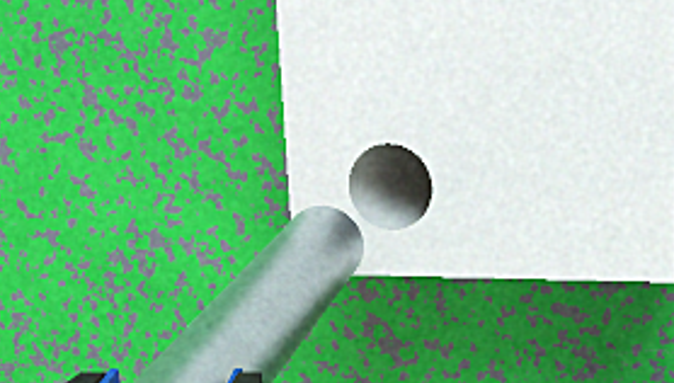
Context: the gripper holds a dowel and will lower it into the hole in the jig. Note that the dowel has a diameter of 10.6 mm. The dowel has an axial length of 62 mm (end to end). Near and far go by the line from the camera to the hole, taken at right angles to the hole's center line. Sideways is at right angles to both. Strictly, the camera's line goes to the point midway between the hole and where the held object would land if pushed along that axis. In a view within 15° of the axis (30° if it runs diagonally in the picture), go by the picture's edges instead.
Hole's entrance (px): [390, 187]
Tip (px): [324, 244]
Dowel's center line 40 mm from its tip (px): [226, 359]
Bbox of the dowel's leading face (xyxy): [285, 205, 363, 281]
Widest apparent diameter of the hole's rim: 88 px
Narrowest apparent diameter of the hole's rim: 82 px
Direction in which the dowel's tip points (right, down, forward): [0.12, -0.37, 0.92]
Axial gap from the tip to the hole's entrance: 8.3 mm
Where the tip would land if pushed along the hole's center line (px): [344, 232]
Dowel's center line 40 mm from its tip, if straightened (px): [197, 318]
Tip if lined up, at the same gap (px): [371, 197]
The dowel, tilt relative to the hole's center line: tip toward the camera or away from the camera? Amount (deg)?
Away, 0.4°
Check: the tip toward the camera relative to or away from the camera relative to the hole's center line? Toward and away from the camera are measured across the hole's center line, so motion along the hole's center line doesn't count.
Away
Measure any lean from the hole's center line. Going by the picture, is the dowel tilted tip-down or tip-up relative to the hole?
tip-up
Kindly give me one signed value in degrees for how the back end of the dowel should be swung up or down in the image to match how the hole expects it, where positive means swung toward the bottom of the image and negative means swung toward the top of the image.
-7.5°
